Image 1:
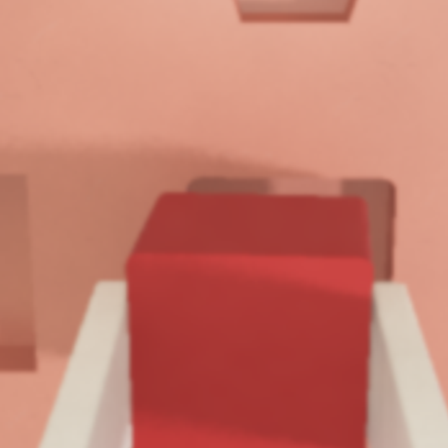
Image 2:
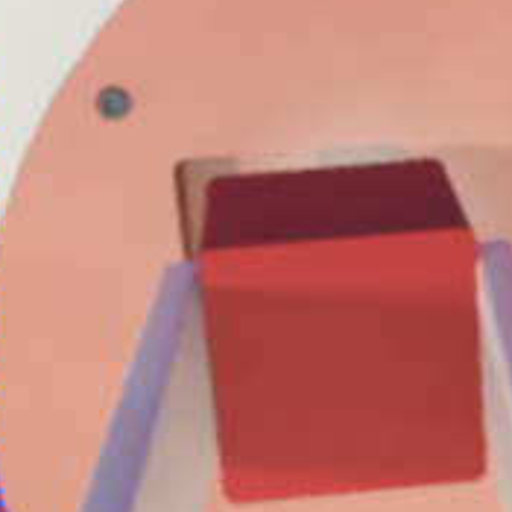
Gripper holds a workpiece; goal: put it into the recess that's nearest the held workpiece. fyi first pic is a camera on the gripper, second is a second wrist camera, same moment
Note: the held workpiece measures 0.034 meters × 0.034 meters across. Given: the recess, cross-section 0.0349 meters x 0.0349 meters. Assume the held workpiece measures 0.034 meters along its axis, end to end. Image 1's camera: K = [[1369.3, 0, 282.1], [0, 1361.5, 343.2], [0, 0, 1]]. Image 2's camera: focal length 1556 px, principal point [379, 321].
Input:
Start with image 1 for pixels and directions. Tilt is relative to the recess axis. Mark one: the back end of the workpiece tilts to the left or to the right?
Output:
left

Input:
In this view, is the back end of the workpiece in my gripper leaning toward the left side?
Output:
Yes

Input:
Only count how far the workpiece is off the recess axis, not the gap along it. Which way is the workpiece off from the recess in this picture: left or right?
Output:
left

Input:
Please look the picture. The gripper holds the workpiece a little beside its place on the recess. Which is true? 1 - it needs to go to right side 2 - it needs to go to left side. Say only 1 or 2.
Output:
1

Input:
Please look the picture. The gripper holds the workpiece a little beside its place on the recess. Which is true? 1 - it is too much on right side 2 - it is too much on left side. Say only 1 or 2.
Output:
2
